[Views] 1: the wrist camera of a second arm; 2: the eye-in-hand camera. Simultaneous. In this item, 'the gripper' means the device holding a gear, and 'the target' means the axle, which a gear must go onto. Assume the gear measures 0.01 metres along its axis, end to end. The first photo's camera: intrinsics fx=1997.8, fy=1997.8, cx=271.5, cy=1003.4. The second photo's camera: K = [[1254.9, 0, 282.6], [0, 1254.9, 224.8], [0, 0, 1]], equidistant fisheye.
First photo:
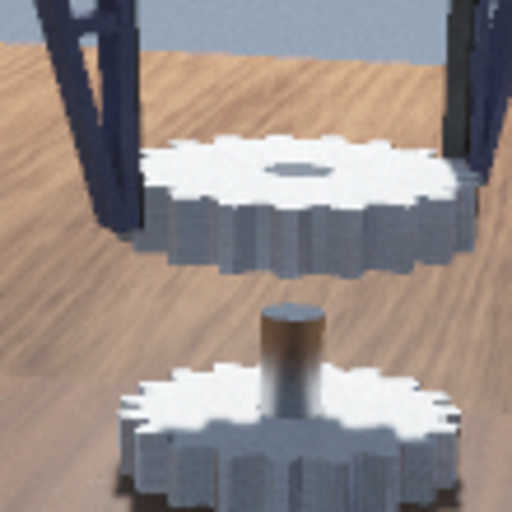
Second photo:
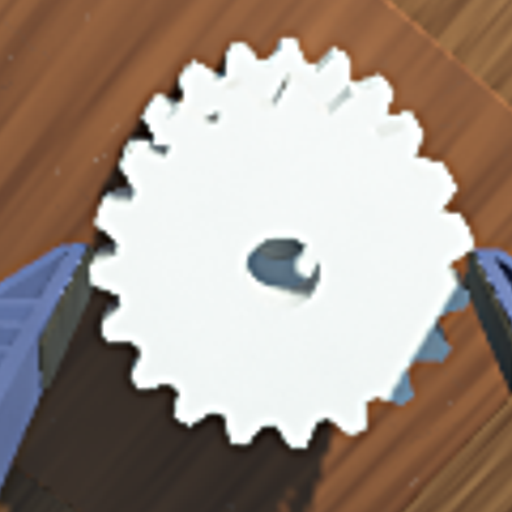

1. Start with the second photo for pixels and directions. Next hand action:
It's lined up and straight, so slide it straight on.
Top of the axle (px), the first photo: (293, 311)
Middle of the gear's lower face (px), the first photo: (296, 235)
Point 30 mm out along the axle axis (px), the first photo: (298, 110)
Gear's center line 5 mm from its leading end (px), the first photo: (297, 201)
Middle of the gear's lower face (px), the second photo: (280, 254)
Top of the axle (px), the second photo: (279, 230)
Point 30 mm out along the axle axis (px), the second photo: (283, 288)
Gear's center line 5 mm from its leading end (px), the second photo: (281, 263)
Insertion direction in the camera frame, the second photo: [-0.02, -0.27, 0.96]
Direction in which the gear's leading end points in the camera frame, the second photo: [-0.02, -0.27, 0.96]
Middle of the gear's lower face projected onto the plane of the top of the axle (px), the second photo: (279, 232)
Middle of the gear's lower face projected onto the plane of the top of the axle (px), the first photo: (294, 312)
